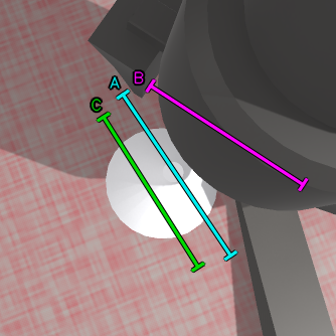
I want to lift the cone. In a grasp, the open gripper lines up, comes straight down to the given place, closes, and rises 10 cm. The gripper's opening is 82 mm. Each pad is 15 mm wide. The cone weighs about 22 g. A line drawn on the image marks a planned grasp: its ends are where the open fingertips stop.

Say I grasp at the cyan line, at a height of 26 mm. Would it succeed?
No
